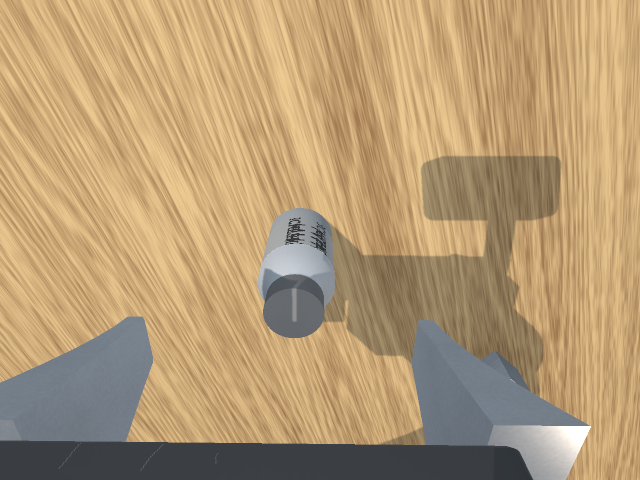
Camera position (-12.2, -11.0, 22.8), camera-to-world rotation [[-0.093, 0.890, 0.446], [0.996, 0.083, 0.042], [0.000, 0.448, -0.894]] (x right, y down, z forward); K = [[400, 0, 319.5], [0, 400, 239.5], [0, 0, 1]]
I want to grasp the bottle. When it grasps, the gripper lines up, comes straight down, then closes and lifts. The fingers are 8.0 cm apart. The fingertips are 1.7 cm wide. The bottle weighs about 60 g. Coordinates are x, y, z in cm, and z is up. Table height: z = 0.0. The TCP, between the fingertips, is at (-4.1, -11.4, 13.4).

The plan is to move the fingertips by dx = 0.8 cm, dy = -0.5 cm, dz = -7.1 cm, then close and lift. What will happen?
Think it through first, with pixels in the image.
Open fingertips: (197, 249) and (368, 251)
Their height above the table: 6.3 cm
Way in: clear.
The fingers overlap it by 0.1 cm from their tips.
They only catch its edge, so the first finger pushes it aside.
Answer: A finger catches its edge, and pushes it aside.

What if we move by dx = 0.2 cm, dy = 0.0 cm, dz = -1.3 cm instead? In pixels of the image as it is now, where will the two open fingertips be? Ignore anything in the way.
(164, 316) and (405, 319)

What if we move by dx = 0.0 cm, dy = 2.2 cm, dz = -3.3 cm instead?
(241, 284) and (453, 287)

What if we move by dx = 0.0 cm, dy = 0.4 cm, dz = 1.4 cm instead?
(145, 375) and (442, 379)

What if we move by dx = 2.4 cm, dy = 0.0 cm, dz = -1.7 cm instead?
(173, 359) and (391, 362)

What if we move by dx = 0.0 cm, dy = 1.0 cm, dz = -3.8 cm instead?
(211, 274) and (419, 277)
